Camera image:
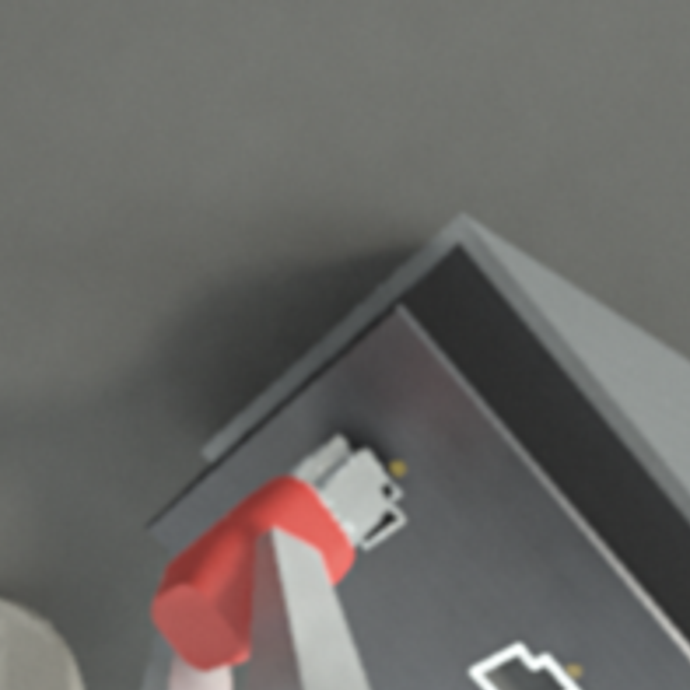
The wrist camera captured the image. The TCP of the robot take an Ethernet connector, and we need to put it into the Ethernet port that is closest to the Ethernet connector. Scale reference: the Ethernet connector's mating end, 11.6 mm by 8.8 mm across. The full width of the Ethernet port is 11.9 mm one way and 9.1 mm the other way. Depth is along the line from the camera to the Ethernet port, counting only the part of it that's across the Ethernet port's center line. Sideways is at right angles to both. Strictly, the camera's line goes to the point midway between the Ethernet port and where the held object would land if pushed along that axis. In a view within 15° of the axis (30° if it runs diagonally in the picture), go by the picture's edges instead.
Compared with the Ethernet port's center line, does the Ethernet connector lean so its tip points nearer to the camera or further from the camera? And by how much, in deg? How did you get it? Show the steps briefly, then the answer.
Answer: If it were straight, the Ethernet connector would be seen about 34° from end-on
It's seen about 37° from end-on
Its back end leans 37 - 34 = 3° further from the camera, so its tip points nearer to the camera
=> 3 deg nearer
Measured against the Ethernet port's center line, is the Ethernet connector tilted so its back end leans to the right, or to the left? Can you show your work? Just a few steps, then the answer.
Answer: Tip at (349, 481)
30 mm back along its center line: (234, 591)
If it were straight, that would be at (258, 596)
The difference has a component of 22.0 px to the left
At about 8.7 px/mm, that's 22.0 / 8.7 = 2.5 mm
Its back end leans asin(2.5 / 30) = 5° that way, so its tip points to the right
=> left
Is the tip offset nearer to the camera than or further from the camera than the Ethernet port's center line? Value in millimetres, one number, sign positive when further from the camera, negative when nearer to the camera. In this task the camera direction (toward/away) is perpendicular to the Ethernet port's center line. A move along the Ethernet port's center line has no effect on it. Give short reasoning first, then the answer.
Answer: Tip at (349, 481), Ethernet port at (355, 499)
Gap along the axis ≈ 2.0 mm
Pushed straight in, it lands at (354, 474)
Its miss has a component of 19.5 px nearer to the camera
Scale that way ≈ 6.18 px/mm
Offset = 19.5 / 6.18 = 3.2 mm
=> -3.2
